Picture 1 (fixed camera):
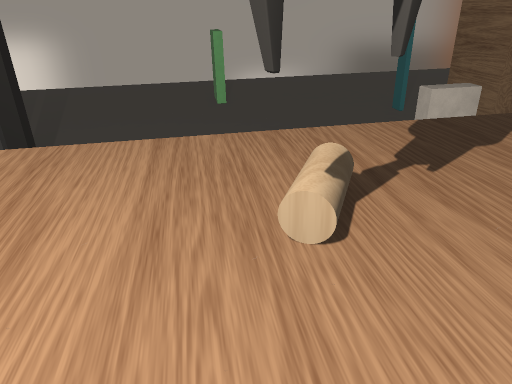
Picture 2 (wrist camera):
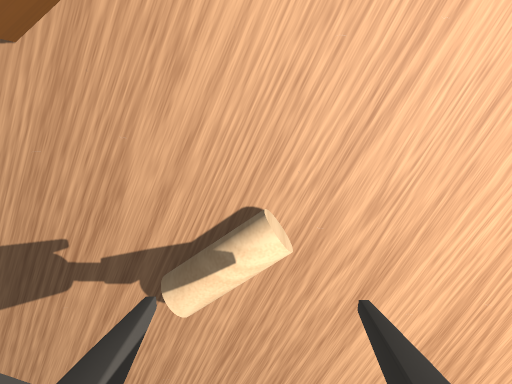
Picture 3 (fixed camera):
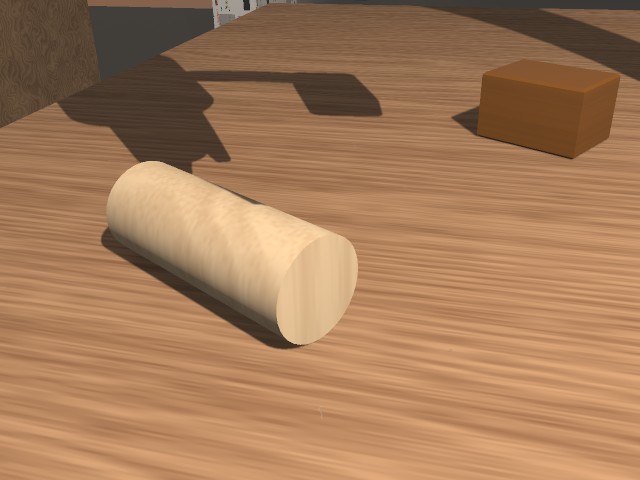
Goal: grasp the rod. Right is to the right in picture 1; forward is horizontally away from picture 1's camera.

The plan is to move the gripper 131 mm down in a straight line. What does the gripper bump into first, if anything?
The table
